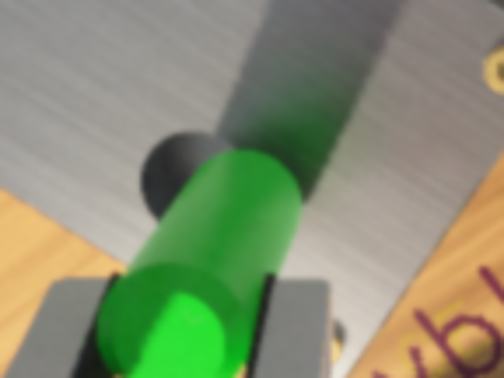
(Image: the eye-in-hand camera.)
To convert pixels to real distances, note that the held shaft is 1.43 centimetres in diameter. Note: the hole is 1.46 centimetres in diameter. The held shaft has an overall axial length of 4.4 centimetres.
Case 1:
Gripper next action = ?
Tilt the held shaft's back end 3° left, pivoting on its leading end. Shift the held shaft 7.0 mm left and 1.1 mm up in the image. Then push it straight in.

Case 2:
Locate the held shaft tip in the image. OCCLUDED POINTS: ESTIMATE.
[246, 200]

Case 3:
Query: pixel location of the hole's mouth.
[196, 186]

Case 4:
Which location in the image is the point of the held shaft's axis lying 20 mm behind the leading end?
[217, 255]

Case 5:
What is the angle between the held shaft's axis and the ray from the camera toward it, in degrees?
20

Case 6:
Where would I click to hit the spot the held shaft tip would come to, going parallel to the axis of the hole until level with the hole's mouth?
[250, 195]
